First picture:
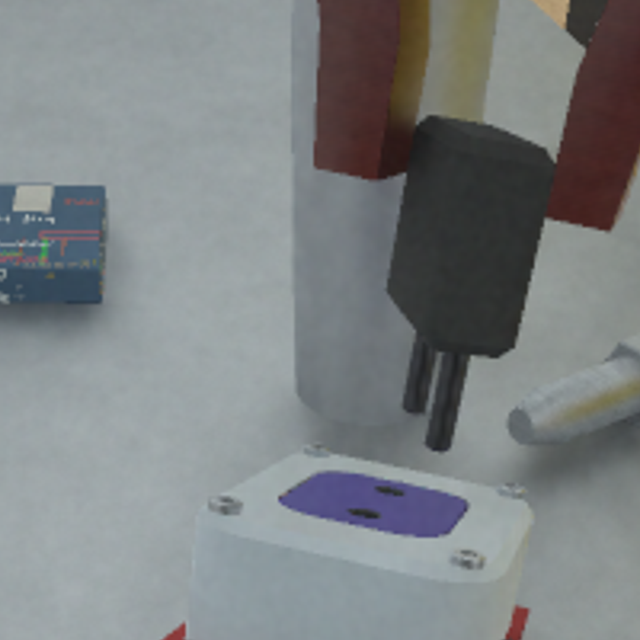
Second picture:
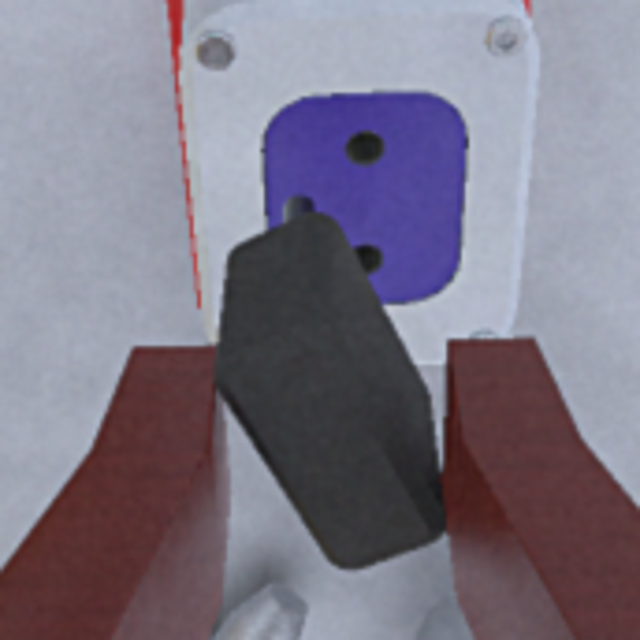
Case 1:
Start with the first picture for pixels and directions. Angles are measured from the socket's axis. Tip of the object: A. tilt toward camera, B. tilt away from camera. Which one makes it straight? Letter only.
A
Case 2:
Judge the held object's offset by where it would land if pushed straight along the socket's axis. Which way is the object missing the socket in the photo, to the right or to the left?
It's missing it to the right.
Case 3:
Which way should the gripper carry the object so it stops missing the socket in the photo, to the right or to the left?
It should carry it to the left.
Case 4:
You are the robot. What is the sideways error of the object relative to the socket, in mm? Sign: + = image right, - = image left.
+5.8 mm
